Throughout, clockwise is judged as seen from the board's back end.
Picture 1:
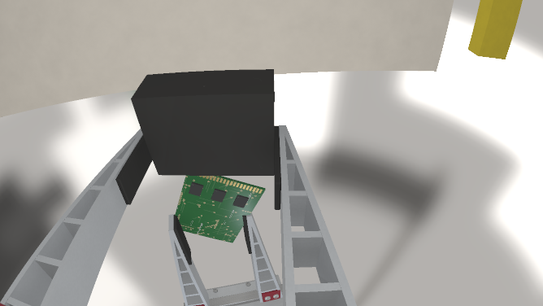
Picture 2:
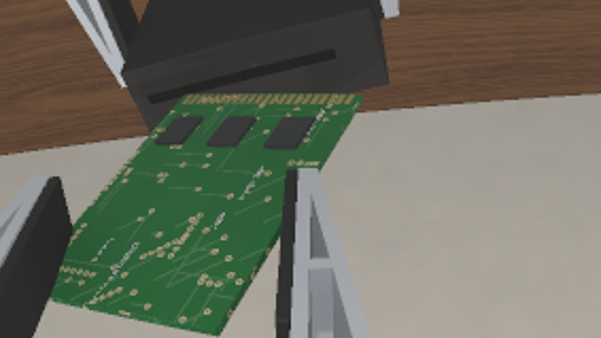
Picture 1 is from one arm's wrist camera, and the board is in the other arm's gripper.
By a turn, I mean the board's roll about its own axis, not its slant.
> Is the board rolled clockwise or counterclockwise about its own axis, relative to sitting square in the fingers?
counterclockwise
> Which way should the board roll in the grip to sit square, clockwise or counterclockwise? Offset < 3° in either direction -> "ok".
clockwise
